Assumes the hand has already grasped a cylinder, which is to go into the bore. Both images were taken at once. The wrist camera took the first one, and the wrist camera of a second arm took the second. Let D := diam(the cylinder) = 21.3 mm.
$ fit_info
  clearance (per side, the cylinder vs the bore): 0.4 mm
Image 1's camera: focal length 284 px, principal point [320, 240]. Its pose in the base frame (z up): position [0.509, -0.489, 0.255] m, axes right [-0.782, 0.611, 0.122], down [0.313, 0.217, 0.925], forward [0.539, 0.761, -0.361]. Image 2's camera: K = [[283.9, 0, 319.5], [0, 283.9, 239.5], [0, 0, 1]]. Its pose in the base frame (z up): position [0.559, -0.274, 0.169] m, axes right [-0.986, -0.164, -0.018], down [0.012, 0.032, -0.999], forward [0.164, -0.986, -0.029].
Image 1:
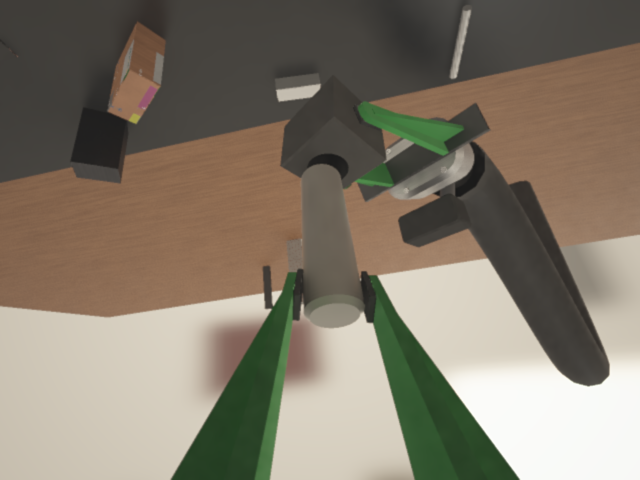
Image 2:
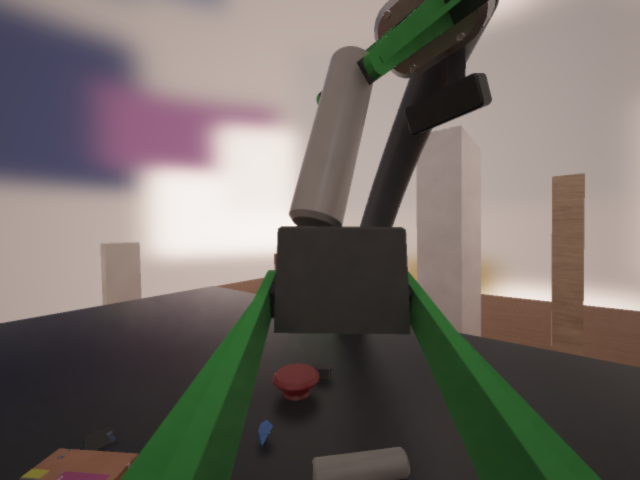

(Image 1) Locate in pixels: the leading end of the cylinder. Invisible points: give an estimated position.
[320, 179]

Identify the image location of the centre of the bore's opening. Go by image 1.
[327, 169]

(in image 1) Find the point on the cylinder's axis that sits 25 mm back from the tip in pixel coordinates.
[323, 210]

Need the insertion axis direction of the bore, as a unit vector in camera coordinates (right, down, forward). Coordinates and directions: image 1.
[0.01, -0.86, 0.50]

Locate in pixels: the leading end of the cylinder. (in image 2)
[314, 225]

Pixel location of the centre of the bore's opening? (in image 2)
[326, 236]

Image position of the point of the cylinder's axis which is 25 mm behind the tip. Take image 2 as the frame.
[327, 168]

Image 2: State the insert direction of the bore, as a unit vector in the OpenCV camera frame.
[-0.01, 0.99, -0.17]

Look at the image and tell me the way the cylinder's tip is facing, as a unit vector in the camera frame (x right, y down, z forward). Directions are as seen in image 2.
[-0.22, 0.94, -0.26]

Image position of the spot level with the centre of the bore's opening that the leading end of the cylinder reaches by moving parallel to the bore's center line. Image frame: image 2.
[313, 236]

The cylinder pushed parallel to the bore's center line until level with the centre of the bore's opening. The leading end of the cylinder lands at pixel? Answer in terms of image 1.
[320, 173]

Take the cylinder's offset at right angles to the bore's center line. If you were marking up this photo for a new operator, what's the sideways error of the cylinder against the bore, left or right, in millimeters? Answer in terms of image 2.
Left, 4.9 mm

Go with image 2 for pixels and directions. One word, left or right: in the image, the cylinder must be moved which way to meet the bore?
right

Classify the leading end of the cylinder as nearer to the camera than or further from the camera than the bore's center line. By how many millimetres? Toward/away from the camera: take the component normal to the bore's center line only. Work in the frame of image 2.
Further, 0.6 mm

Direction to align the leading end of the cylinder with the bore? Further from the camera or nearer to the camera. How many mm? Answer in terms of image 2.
Nearer, 0.6 mm

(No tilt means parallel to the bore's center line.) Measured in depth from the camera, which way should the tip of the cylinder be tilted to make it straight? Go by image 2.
Away from the camera

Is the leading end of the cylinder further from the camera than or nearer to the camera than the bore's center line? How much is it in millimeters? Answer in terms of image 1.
Further, 3.2 mm

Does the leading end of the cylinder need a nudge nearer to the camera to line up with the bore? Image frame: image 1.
Yes

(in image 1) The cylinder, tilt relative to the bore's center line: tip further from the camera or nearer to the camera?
Further

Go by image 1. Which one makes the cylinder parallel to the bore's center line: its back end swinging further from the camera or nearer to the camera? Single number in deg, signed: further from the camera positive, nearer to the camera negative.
13
